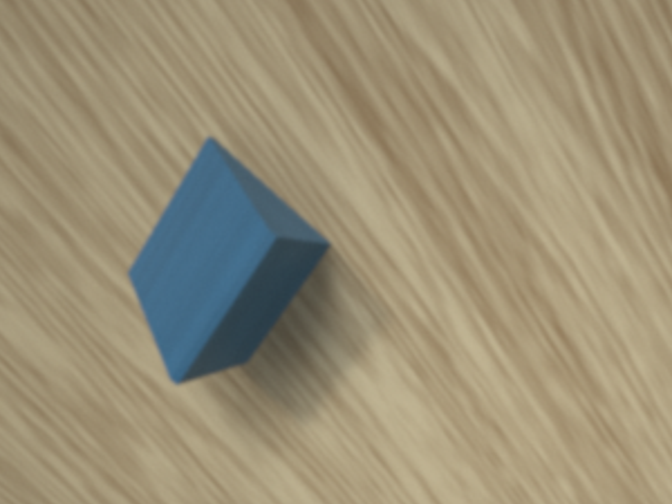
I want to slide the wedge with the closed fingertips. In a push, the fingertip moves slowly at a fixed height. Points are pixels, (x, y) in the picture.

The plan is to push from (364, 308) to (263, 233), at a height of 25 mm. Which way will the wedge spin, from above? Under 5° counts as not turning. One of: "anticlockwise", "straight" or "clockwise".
anticlockwise
